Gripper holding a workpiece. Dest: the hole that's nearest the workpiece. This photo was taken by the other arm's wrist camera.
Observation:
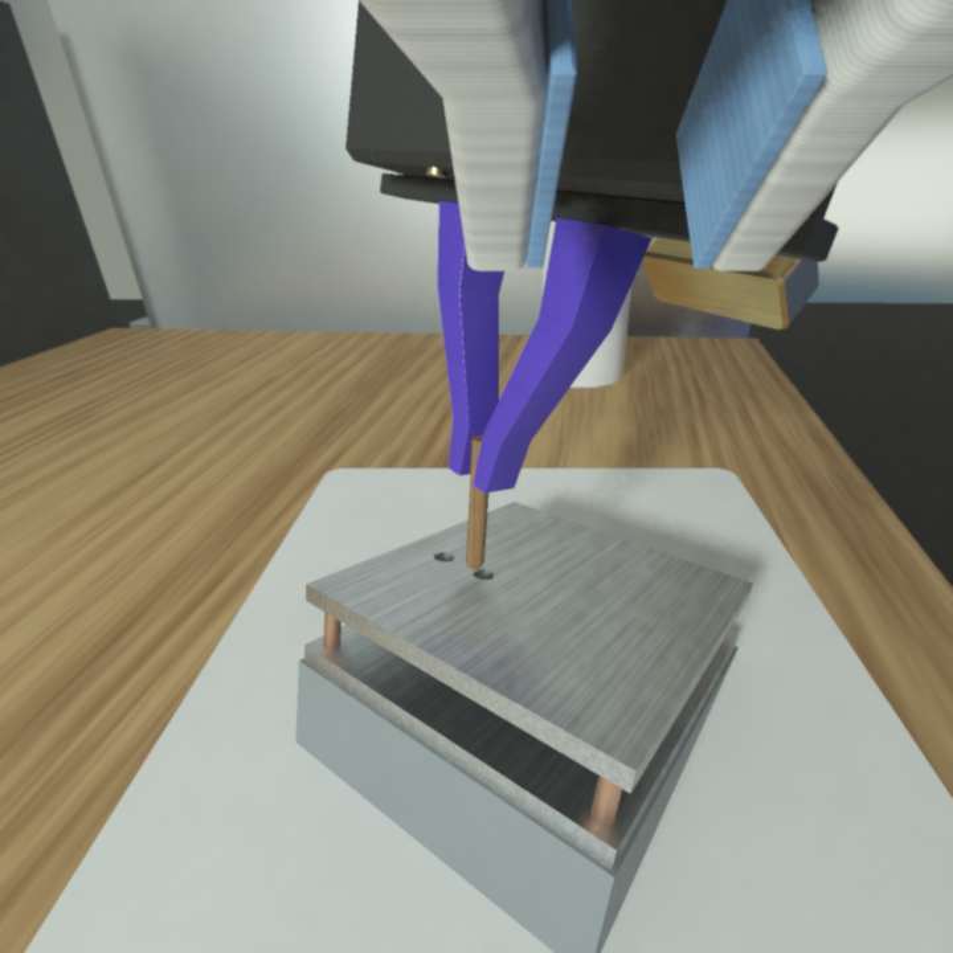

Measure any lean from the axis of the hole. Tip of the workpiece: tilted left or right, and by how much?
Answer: Right by 3°
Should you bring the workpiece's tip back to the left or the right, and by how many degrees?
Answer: The left, 3°
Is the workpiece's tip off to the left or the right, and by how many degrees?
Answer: The right, 3°
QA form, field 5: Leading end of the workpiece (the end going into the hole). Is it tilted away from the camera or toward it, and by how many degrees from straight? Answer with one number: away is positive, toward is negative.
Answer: 6°
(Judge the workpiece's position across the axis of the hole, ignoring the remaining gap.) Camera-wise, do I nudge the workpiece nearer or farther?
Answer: farther
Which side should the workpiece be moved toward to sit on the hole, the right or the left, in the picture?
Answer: right
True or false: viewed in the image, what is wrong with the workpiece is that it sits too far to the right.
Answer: False
